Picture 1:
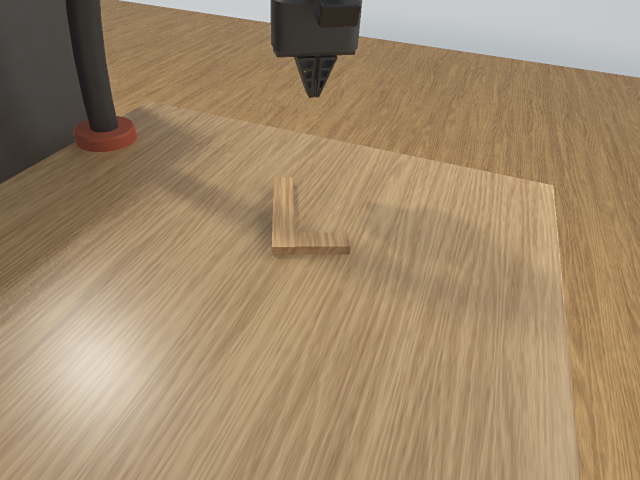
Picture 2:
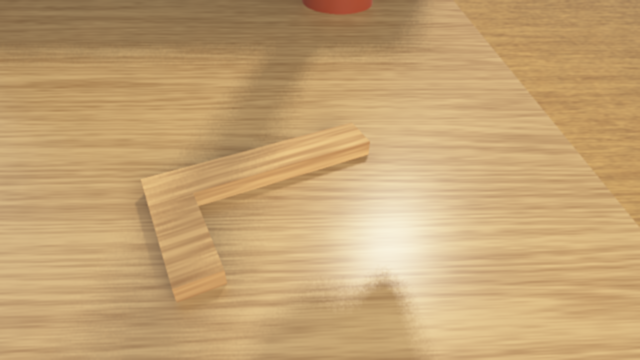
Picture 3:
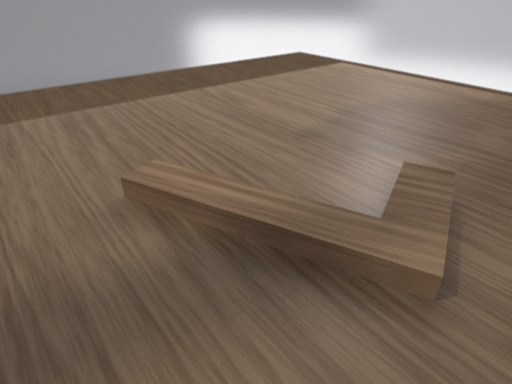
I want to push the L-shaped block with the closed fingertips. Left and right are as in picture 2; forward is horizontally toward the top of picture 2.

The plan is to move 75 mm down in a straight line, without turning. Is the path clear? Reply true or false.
true
